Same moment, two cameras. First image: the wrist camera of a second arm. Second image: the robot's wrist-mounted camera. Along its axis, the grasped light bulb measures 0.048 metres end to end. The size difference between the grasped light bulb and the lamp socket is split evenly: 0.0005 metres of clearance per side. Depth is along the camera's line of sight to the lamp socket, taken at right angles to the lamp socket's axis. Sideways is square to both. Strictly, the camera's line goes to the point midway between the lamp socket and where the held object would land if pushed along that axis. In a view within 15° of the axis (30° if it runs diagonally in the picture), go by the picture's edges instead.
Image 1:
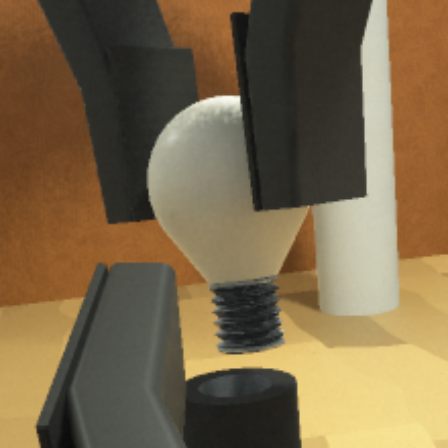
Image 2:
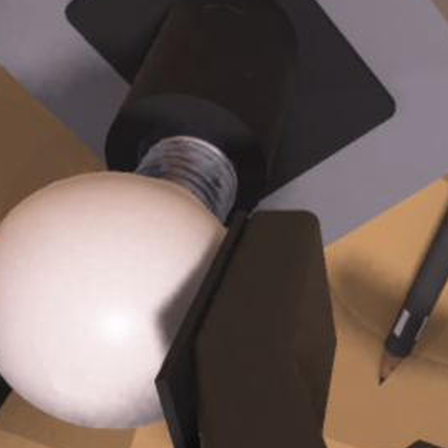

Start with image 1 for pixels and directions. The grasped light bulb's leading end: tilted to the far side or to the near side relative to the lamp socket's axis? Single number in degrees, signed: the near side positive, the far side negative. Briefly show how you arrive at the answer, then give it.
If it were straight, the grasped light bulb would be seen about 75° from end-on
It's seen about 80° from end-on
Its tail end leans 80 - 75 = 5° to the far side, so its leading end points to the near side
=> +5

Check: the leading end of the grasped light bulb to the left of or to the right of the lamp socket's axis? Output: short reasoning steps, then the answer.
Leading end at (251, 347), lamp socket at (235, 385)
Gap along the axis ≈ 7.6 mm
Pushed straight in, it lands at (254, 383)
Its miss has a component of 18.8 px right
Scale that way ≈ 4.98 px/mm
Offset = 18.8 / 4.98 = 3.8 mm
=> right

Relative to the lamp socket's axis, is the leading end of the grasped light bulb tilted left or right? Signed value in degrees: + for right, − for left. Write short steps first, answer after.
Leading end at (251, 347)
30 mm back along its center line: (232, 194)
If it were straight, that would be at (238, 194)
The difference has a component of 6.1 px left
At about 5.25 px/mm, that's 6.1 / 5.25 = 1.2 mm
Its tail end leans asin(1.2 / 30) = 2° that way, so its leading end points right
=> +2
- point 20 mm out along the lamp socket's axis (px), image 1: (226, 287)
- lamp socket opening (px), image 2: (187, 166)
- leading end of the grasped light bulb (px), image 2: (192, 176)
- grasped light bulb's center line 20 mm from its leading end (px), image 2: (149, 248)
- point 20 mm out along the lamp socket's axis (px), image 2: (160, 237)
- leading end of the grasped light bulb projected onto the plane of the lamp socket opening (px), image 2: (201, 150)

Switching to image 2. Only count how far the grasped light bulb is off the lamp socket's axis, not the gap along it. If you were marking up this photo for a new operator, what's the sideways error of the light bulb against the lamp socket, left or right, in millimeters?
Right, 1.2 mm

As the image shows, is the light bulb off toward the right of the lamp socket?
Yes
